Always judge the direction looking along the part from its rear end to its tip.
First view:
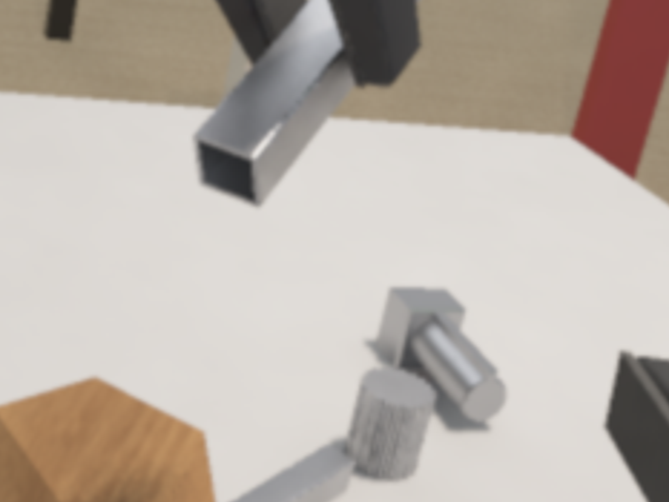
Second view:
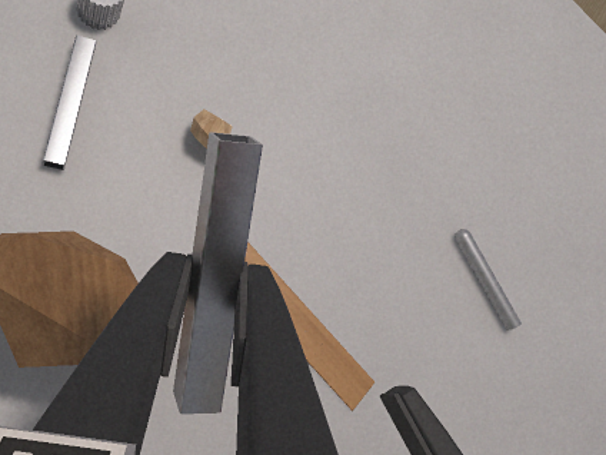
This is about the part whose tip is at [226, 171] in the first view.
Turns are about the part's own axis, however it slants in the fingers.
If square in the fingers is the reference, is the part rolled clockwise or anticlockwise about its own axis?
anticlockwise
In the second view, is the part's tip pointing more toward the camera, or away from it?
away
